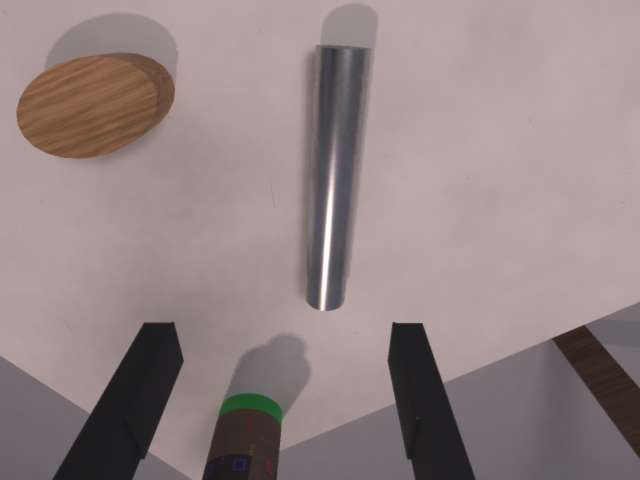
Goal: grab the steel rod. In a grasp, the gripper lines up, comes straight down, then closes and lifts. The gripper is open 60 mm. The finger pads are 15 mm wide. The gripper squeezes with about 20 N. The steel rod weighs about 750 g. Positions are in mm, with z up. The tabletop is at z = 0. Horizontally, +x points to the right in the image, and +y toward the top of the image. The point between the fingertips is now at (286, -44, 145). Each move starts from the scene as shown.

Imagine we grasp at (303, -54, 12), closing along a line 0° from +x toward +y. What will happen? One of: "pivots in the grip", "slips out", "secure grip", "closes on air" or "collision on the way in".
secure grip

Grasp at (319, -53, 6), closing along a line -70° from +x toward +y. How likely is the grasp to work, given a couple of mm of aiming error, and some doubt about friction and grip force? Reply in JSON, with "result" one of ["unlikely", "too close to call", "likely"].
{"result": "unlikely"}

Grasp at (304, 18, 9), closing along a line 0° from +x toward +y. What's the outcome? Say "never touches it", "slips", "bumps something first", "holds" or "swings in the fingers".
swings in the fingers

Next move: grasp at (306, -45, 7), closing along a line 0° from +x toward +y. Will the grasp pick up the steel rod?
Yes.

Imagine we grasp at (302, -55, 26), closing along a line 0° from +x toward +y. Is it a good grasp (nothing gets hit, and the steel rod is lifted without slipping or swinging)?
No

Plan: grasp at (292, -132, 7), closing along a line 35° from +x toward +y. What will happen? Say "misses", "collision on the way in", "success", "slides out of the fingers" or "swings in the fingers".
collision on the way in
